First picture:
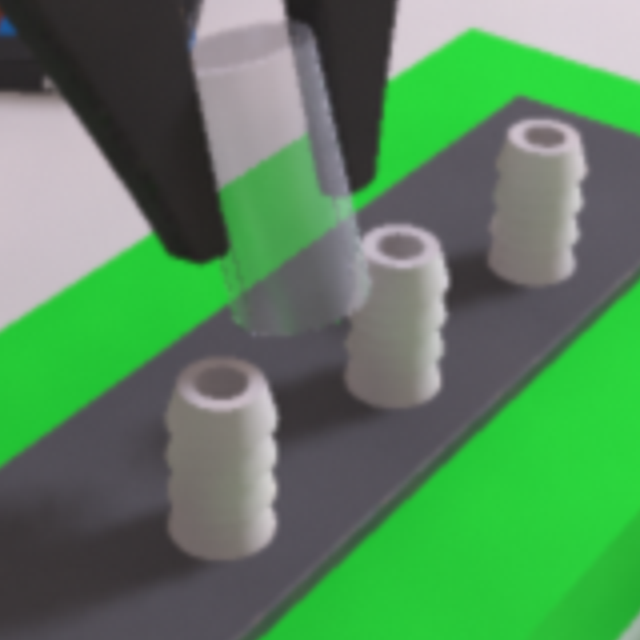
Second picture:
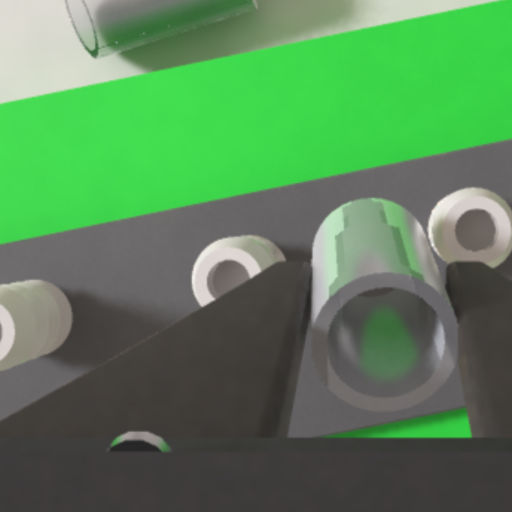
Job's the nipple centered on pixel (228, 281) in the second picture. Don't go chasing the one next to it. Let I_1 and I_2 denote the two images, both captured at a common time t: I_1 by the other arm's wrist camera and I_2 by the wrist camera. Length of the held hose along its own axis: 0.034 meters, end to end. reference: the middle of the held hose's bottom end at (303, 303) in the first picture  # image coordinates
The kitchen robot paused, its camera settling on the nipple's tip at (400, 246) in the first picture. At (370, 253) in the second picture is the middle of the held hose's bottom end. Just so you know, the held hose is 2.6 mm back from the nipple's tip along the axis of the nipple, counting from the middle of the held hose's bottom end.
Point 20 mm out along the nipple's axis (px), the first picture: (408, 114)
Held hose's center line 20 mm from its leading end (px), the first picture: (266, 157)
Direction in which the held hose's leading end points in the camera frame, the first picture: [0.21, 0.88, 0.43]
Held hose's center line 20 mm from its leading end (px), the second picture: (378, 300)
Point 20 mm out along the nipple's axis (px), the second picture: (203, 291)
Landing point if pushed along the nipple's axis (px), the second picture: (370, 252)
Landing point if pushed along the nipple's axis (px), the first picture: (302, 320)
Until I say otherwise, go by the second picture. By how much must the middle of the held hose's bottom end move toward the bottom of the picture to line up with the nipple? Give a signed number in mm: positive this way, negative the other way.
4
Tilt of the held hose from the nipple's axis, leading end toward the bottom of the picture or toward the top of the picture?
Up
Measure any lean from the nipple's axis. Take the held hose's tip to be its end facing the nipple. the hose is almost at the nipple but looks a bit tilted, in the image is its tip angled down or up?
its tip is angled up.
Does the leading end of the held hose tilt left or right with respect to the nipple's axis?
Left
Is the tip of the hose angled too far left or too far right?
Too far left
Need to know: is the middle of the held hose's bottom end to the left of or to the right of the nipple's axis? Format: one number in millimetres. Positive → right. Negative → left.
22
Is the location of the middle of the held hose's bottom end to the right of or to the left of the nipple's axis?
Right
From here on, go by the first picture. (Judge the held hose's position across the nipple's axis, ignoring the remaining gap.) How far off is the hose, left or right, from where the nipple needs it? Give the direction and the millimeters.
12 mm left
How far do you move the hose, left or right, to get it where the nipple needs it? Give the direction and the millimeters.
12 mm right
